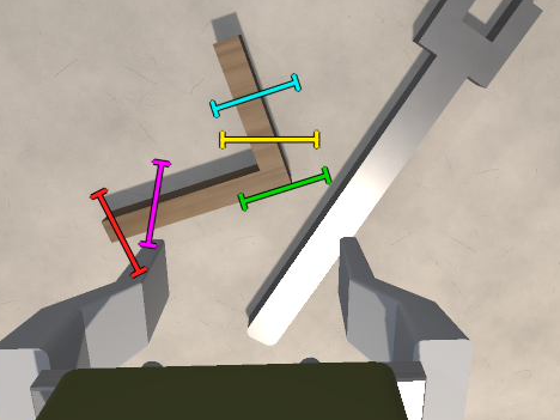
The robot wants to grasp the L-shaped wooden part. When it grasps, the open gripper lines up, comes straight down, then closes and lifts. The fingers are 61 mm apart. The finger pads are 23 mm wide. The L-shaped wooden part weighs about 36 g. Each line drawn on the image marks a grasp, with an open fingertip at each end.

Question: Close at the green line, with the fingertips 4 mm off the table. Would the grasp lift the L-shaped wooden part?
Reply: No
